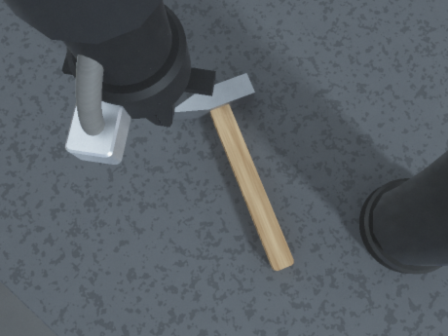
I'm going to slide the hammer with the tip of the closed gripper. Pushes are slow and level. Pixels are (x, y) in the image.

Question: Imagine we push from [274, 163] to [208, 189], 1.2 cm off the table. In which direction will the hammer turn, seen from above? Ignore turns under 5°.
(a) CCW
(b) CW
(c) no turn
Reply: b
